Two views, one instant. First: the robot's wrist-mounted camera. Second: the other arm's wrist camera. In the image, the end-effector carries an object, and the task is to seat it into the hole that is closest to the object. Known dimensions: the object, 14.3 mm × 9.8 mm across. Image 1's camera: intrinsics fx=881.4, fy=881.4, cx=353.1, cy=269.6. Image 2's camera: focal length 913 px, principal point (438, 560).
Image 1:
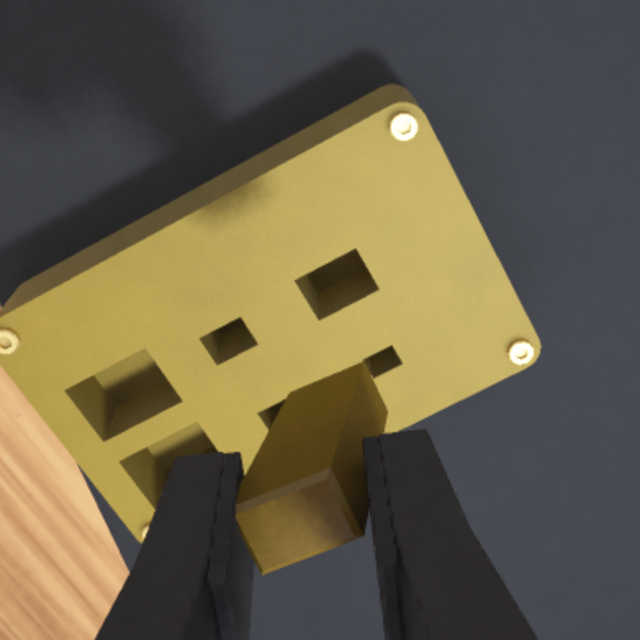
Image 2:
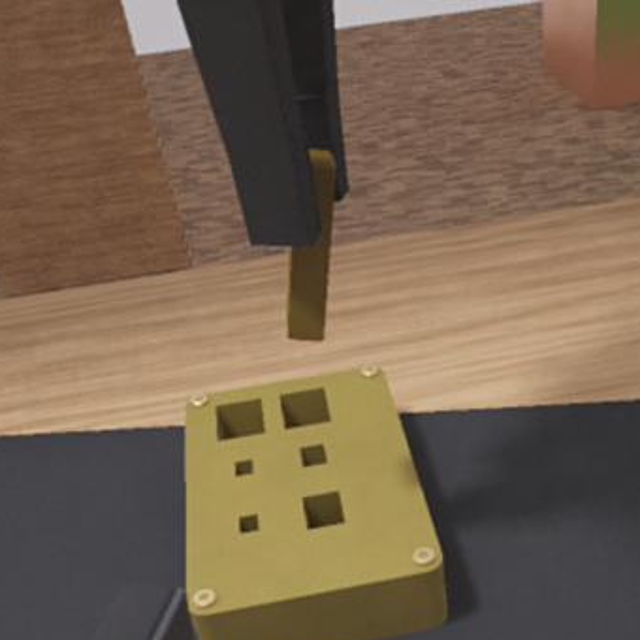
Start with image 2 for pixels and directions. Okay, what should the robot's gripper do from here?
Swing the object's back end 13.1° to the left and 3.8° toward the viewer, pivoting on its tip. Twist it 2.9° anticlockwise, as seen from its back end. Shift the object 4.7 mm to the left. Then slide it straight in.
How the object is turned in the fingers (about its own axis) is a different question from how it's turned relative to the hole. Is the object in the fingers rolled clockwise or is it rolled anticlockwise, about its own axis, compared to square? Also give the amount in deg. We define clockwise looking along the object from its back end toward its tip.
Anticlockwise, 19.1°
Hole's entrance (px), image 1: (337, 285)
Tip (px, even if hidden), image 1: (339, 400)
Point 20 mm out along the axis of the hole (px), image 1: (341, 319)
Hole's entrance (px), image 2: (323, 510)
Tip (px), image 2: (304, 331)
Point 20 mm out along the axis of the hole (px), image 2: (313, 459)
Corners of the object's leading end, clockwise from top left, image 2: (288, 320), (318, 322), (320, 341), (290, 339)
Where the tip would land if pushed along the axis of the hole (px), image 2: (337, 507)
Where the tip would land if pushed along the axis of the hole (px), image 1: (327, 269)
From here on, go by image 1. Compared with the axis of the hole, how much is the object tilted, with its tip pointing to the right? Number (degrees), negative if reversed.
8.6
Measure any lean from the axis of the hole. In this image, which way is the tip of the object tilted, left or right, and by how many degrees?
Right, 8.6 degrees
